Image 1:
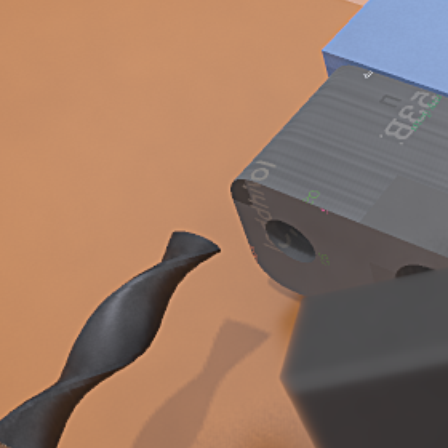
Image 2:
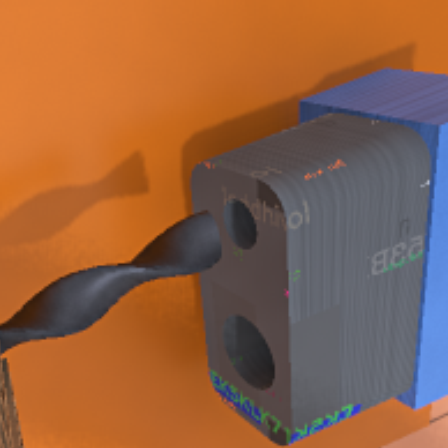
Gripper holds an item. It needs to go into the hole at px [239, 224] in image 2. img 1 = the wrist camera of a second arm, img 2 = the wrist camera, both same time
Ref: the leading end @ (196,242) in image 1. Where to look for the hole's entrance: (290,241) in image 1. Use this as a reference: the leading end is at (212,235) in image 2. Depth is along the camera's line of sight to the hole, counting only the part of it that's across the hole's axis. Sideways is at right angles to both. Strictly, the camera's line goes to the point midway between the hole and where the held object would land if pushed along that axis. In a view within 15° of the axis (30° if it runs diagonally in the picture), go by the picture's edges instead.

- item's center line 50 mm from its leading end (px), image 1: (36,429)
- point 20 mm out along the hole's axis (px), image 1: (235,306)
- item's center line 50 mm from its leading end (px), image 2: (20,329)
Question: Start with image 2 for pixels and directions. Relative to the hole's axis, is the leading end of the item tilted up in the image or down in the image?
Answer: up
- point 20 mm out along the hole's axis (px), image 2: (171,251)
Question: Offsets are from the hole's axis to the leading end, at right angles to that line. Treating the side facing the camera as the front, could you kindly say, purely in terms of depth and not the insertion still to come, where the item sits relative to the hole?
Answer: In front of it
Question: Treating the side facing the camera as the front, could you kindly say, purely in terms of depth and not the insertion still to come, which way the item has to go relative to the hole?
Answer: Toward the back
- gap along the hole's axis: 17 mm
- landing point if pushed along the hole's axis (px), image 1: (246,186)
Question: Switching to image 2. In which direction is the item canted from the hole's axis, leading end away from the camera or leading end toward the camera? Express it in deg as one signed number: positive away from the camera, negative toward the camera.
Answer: 0
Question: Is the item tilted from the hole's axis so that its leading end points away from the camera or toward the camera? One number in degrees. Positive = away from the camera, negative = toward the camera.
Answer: 0
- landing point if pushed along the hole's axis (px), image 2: (277,210)
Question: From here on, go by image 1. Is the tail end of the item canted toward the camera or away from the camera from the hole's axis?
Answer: toward
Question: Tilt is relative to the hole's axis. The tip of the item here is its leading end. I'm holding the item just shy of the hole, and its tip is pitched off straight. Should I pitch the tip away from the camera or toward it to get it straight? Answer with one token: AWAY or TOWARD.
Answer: TOWARD
